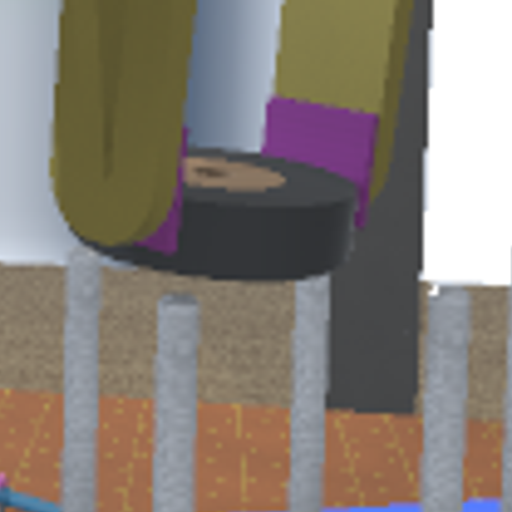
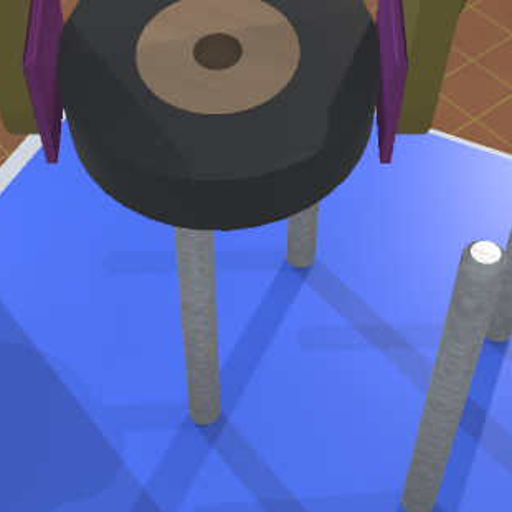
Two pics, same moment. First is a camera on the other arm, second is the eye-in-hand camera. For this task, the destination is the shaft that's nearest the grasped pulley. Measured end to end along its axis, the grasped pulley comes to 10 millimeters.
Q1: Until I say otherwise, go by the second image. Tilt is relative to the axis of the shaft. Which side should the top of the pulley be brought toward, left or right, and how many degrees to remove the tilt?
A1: Right, 2°
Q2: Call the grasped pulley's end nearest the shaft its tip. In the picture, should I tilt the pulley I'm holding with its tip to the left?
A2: Yes
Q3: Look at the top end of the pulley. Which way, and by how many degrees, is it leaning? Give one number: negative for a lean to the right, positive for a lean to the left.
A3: +2°
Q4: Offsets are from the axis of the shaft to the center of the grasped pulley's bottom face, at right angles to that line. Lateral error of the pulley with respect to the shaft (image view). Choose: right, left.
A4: Right
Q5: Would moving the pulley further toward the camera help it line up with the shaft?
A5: No
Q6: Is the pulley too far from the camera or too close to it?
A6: Too close to the camera, by 1.0 mm.
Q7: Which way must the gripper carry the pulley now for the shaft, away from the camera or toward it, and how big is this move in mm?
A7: Away from the camera, 1.0 mm.
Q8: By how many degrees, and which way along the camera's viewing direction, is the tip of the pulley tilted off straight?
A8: 7° away from the camera
